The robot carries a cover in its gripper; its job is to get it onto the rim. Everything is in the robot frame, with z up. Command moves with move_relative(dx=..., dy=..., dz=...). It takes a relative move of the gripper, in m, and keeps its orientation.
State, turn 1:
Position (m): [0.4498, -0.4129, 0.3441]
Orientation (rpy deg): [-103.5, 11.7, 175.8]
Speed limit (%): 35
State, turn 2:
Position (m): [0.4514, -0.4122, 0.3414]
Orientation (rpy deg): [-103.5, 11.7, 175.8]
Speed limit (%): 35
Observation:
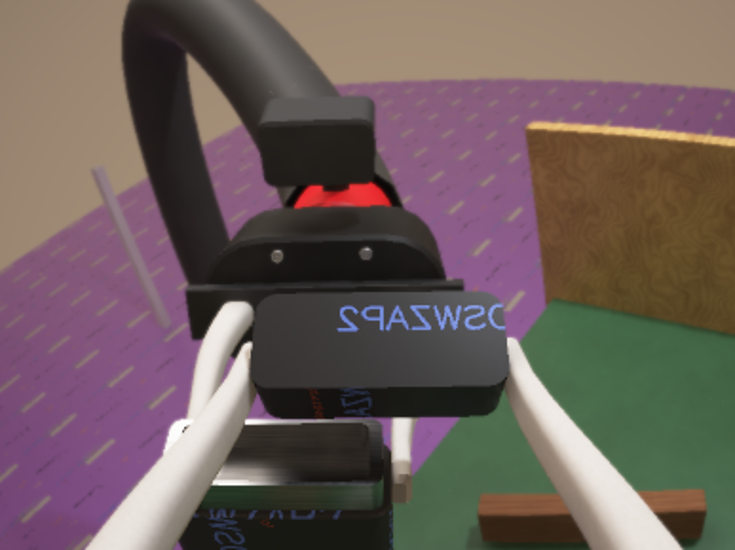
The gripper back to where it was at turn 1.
move_relative(dx=-0.0016, dy=-0.0007, dz=0.0027)
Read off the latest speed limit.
35%
